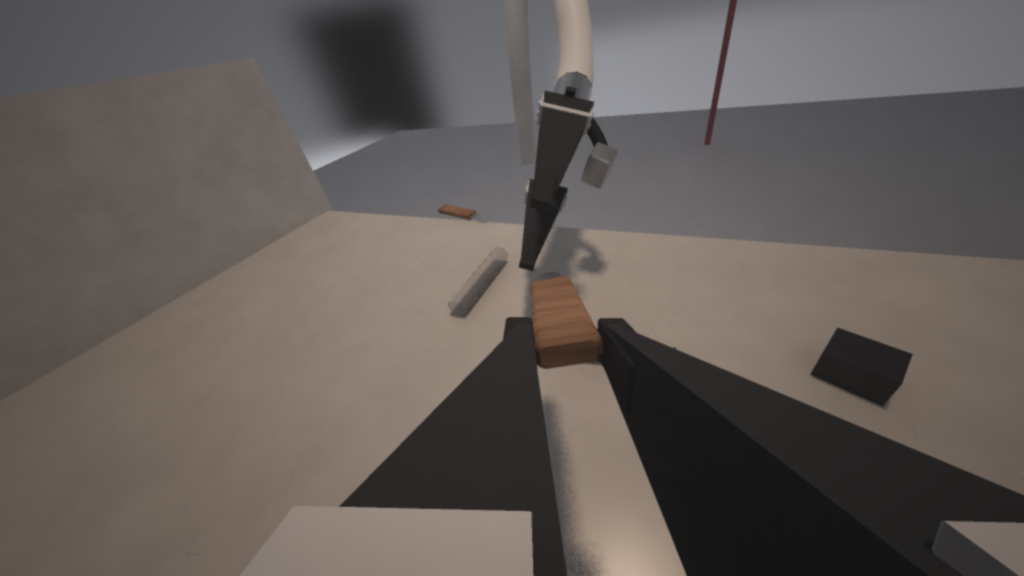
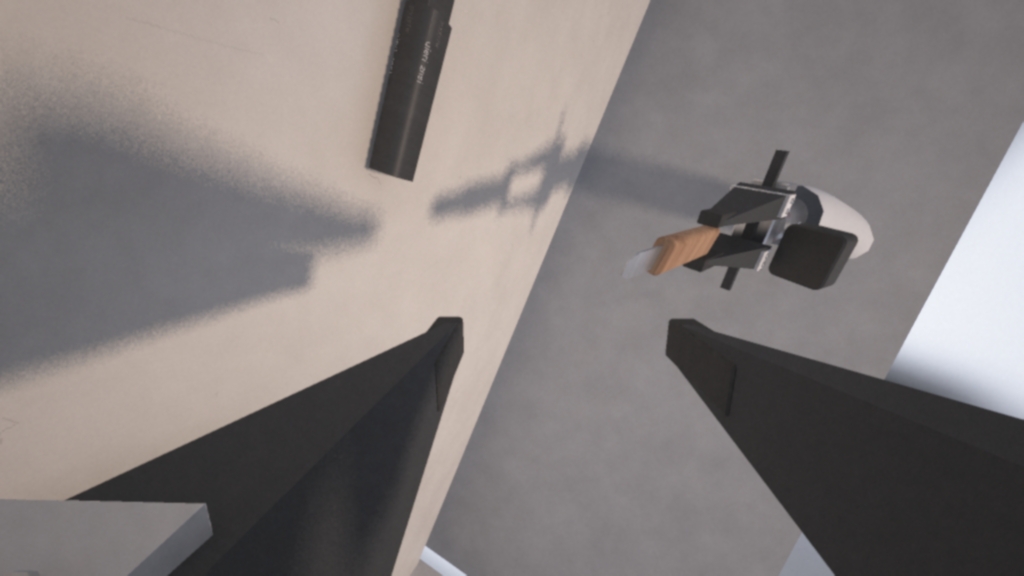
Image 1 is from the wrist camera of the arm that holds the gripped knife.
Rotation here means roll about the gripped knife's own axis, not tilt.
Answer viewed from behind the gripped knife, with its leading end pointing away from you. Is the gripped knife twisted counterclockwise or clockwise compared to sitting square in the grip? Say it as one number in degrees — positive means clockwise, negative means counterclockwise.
-11

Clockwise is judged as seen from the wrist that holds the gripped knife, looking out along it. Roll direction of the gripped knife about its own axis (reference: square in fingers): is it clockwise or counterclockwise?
Counterclockwise

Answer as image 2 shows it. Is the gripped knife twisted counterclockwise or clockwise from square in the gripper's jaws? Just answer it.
Clockwise
